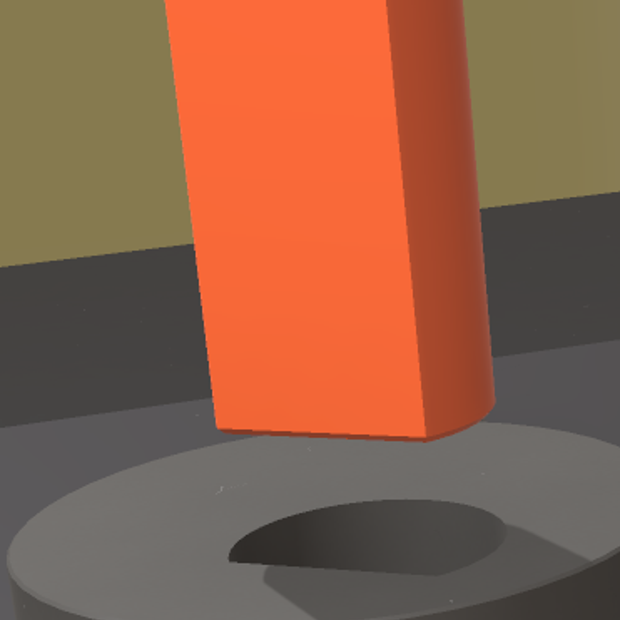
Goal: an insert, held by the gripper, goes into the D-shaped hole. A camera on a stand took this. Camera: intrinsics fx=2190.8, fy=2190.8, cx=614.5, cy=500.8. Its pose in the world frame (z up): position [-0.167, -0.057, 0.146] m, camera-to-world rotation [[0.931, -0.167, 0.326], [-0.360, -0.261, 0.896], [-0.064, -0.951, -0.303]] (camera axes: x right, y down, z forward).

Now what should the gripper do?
It's lined up and straight, so push it straight in.

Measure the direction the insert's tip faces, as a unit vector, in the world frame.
[0.00, 0.00, -1.00]

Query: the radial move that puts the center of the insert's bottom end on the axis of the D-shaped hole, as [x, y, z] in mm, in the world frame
[-0.3, -0.1, 0.0]

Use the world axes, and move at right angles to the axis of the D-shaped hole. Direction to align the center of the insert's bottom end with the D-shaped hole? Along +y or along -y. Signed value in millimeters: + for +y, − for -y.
-0.1

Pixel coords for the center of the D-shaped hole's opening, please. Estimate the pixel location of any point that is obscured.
[368, 542]

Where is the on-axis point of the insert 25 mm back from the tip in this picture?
[339, 242]

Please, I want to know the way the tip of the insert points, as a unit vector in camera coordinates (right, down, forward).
[0.06, 0.95, 0.30]

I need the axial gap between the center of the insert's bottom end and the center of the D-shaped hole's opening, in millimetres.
18.3

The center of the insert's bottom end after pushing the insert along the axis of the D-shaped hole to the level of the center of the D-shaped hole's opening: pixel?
[370, 541]
